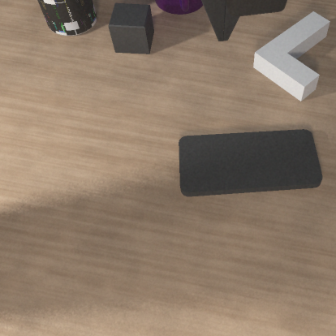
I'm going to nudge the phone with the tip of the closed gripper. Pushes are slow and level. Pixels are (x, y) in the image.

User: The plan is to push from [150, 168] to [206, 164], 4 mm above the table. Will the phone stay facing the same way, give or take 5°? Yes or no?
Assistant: Yes
